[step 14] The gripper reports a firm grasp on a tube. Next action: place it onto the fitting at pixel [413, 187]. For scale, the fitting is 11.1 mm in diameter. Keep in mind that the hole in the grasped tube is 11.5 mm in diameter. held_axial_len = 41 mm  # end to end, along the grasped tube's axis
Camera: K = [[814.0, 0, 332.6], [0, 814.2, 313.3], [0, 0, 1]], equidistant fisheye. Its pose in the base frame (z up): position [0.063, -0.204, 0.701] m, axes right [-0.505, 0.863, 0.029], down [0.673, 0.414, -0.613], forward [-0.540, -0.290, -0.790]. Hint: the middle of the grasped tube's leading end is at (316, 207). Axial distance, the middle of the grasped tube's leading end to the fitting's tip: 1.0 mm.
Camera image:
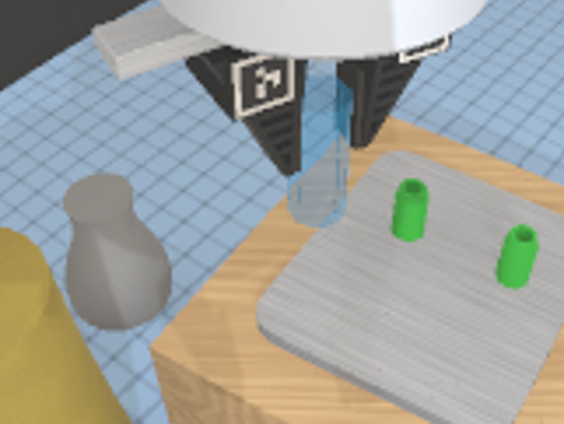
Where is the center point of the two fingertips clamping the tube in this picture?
(317, 149)

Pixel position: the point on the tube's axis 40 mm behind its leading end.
(319, 98)

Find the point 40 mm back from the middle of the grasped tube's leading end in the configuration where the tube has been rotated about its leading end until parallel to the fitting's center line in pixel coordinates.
(319, 98)

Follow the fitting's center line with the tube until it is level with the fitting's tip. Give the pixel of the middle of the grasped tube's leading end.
(316, 209)

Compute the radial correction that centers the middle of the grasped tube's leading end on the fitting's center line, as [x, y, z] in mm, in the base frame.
[-23.7, 19.9, 0.0]

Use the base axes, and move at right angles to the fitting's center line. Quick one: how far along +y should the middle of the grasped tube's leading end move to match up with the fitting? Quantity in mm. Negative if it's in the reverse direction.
19.9

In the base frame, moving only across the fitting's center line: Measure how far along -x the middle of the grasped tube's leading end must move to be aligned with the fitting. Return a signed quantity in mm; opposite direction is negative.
23.7

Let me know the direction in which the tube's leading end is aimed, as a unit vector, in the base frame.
[0.00, 0.00, -1.00]

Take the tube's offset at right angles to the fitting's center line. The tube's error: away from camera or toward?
Toward the camera.

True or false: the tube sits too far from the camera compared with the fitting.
False
